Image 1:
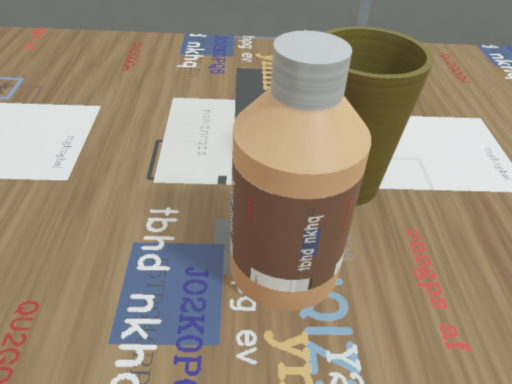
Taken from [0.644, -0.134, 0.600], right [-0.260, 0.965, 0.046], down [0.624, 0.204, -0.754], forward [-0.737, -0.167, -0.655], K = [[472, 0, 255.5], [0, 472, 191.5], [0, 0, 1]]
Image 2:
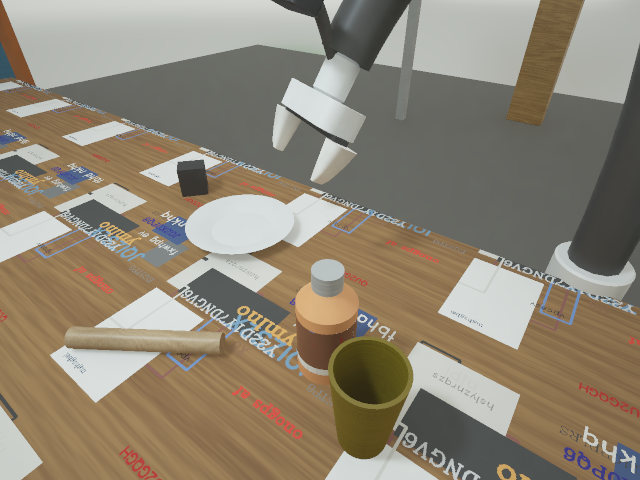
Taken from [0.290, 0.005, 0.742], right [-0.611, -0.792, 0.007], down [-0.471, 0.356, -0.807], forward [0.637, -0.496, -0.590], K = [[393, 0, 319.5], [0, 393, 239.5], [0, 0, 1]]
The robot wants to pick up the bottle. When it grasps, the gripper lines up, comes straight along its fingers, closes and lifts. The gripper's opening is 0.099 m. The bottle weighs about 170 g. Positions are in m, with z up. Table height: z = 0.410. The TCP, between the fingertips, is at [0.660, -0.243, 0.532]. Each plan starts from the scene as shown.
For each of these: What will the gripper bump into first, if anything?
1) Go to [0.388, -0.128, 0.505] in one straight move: The bottle
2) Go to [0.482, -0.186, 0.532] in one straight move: Nothing
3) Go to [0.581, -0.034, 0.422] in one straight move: Nothing
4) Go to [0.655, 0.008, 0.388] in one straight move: The wooden rod
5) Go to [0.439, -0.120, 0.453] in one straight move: The bottle
